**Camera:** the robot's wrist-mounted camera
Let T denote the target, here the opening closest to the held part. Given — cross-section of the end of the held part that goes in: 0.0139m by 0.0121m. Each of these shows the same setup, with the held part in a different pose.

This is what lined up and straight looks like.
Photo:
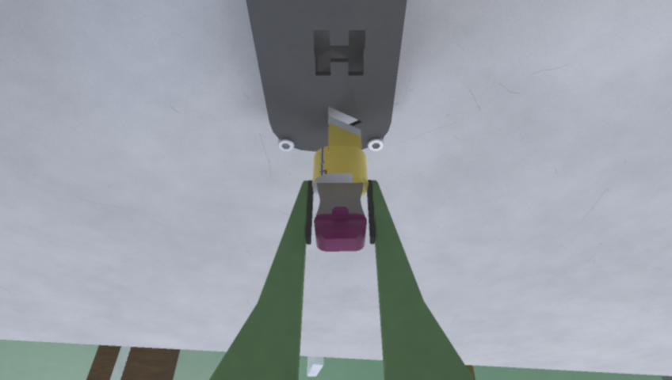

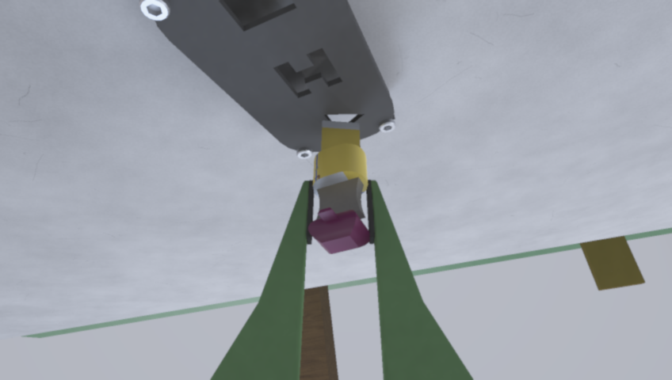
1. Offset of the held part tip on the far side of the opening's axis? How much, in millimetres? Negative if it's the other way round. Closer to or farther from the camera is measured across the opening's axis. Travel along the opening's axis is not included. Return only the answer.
0.5
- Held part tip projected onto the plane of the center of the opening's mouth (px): (338, 122)

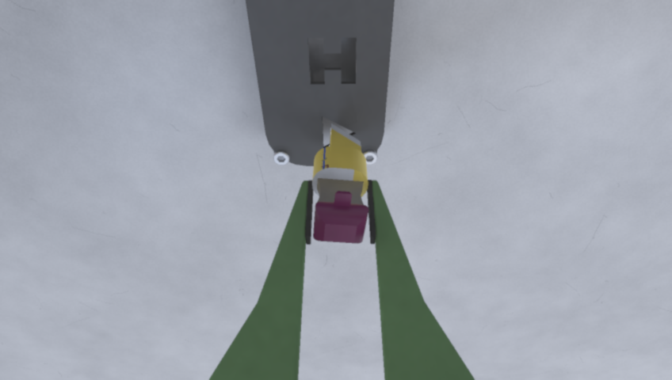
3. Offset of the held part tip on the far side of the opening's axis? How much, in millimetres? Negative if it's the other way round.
-0.2
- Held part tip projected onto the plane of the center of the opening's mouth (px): (340, 133)

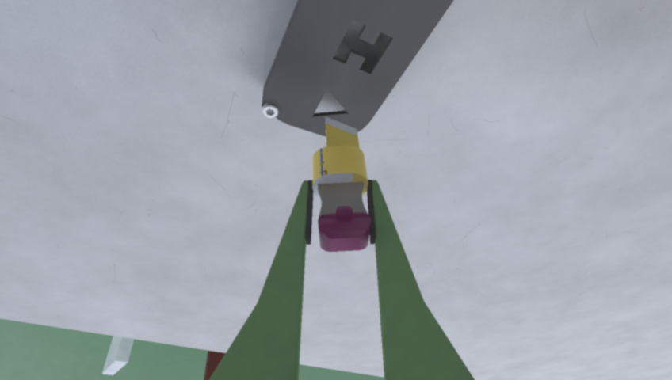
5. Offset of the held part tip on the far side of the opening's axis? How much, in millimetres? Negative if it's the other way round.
-4.1
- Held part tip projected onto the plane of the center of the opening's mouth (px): (333, 98)

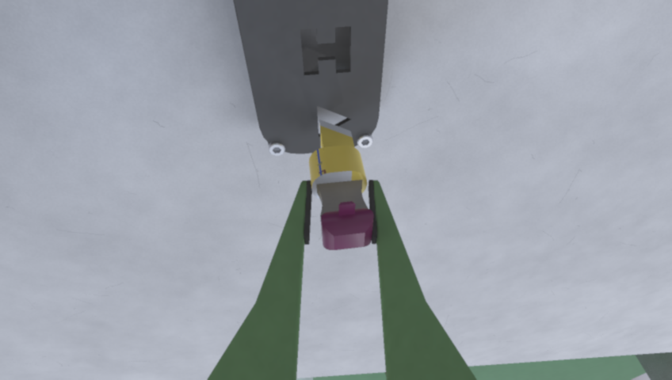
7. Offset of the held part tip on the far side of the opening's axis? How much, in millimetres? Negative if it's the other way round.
0.1
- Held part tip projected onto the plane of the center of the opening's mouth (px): (328, 121)
